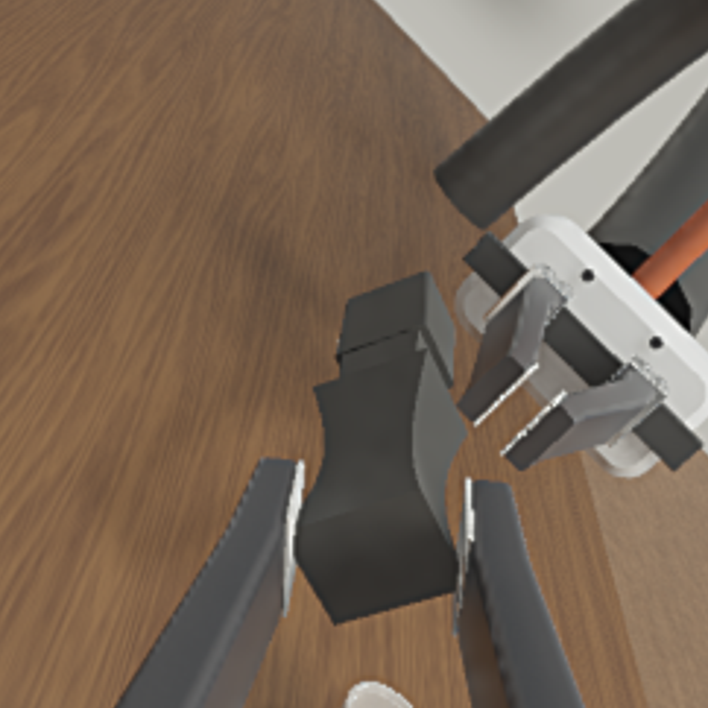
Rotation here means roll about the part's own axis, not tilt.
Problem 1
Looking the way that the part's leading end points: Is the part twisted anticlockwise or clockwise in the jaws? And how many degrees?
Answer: 28.3 deg anticlockwise
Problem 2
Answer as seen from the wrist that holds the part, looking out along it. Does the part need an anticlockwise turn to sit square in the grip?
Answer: no
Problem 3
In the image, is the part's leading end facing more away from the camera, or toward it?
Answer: away
